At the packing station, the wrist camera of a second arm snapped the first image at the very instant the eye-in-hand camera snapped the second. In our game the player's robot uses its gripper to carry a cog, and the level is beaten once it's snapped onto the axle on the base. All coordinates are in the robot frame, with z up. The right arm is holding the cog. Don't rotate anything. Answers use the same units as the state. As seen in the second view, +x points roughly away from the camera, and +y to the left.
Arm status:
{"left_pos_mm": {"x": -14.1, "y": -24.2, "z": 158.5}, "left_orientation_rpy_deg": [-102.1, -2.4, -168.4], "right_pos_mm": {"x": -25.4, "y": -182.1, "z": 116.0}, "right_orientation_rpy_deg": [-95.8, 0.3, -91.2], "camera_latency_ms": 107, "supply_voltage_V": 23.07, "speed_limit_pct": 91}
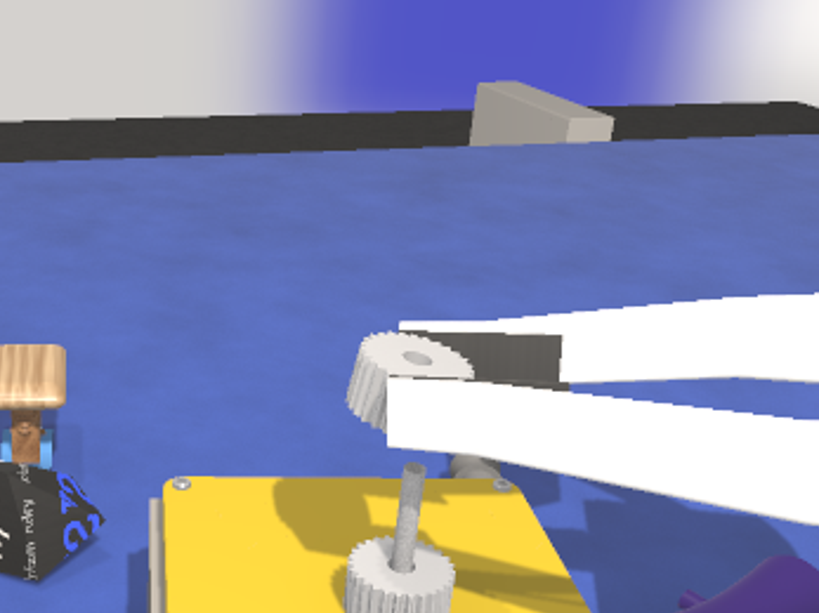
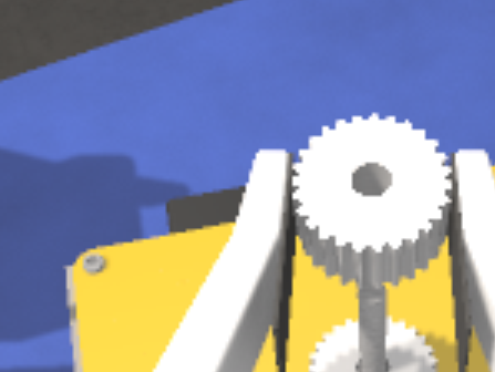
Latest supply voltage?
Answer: 23.07 V
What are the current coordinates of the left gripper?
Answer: {"x": -14.1, "y": -24.2, "z": 158.5}
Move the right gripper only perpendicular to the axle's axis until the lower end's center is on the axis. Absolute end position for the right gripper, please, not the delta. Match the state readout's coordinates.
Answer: {"x": -30.2, "y": -181.8, "z": 116.0}
